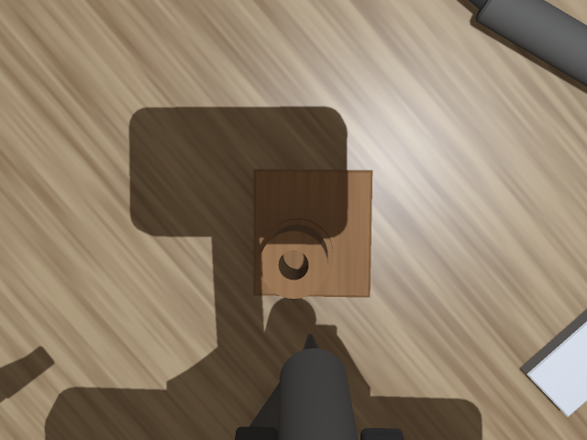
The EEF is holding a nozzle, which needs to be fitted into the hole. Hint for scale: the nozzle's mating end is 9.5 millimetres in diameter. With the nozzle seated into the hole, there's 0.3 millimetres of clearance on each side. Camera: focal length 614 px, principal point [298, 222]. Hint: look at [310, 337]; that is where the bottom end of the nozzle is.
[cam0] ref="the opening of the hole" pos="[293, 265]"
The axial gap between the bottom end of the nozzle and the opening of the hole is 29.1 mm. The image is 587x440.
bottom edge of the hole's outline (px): [293, 280]
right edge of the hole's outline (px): [308, 265]
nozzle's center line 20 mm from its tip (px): [312, 371]
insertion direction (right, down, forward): [0.05, -0.09, 0.99]
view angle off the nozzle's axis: 26 degrees
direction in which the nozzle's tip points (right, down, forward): [-0.01, -0.26, 0.96]
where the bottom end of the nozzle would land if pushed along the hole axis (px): [312, 313]
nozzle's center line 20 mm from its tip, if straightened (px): [307, 358]

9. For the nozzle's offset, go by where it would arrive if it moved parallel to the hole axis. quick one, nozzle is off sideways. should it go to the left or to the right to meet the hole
to the left

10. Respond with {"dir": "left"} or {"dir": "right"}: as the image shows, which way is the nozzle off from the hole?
{"dir": "right"}

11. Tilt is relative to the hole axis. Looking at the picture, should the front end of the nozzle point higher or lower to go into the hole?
lower

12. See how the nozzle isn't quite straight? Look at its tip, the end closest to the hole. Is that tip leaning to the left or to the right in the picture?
Left

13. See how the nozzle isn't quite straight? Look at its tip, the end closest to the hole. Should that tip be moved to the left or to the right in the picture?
Right

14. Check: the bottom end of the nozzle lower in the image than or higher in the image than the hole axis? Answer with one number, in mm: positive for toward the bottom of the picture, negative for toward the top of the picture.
+16

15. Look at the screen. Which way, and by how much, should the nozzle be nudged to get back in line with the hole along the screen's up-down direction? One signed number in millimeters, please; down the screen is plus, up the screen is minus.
-16 mm
